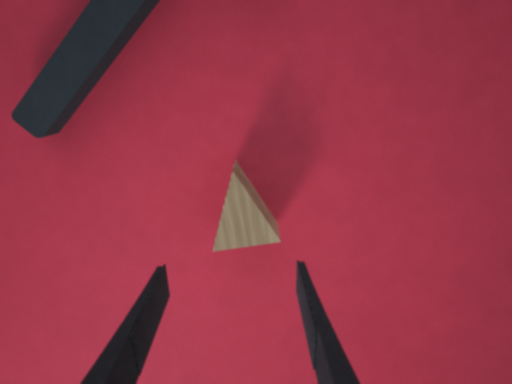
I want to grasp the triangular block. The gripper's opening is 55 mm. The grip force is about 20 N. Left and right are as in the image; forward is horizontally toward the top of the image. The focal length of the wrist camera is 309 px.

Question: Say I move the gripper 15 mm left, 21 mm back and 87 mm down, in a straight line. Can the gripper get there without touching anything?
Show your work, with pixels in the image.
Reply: Path of the gripper's tip: (232, 278) to (219, 230)
Height above the table: 93 mm to 6 mm
After 67 mm, a finger hits the triangular block at (265, 226).
Answer: No

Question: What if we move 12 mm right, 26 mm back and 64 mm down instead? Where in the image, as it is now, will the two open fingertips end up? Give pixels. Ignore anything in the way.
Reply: (214, 254) and (299, 251)

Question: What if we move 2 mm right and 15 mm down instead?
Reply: (180, 260) and (296, 256)
